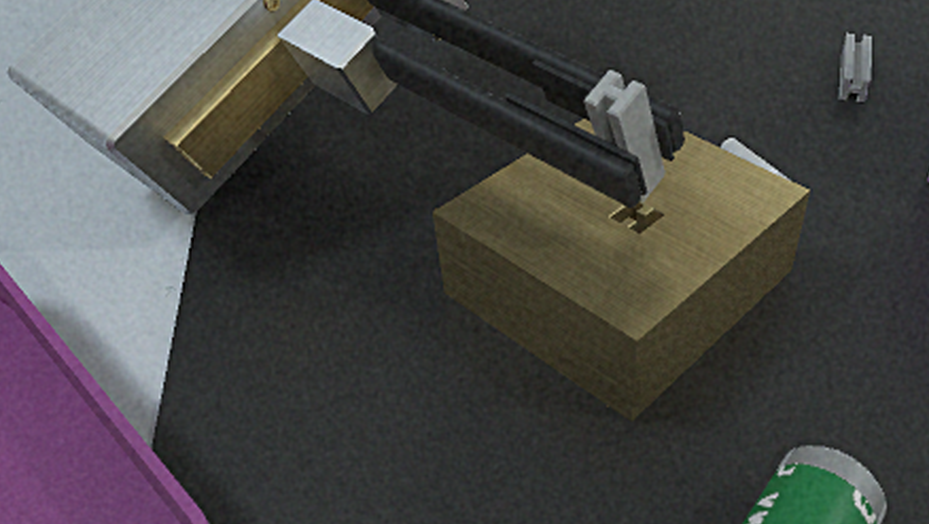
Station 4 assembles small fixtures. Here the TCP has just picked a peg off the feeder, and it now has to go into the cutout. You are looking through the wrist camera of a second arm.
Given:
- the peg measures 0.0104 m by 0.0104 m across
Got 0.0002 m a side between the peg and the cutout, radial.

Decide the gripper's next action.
Tilt the peg's top 11.0° to the right and 20.2° away from the viewer, pivoting on its tip. Roll it 2.1° clockwise, as seen from its top. Then guide it straight in.
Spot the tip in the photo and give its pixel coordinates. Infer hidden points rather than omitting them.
[639, 181]
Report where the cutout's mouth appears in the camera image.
[636, 215]
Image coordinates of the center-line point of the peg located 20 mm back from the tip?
[626, 137]
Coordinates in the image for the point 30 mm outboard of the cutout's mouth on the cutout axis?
[642, 123]
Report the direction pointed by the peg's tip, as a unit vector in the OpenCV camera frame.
[0.20, 0.44, 0.88]
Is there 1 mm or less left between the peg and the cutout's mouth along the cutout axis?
No
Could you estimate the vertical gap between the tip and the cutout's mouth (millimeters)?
11.8
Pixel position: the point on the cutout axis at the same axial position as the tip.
[638, 181]
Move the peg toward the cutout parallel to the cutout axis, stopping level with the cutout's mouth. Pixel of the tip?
[637, 215]
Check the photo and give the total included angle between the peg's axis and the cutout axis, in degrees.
22.9
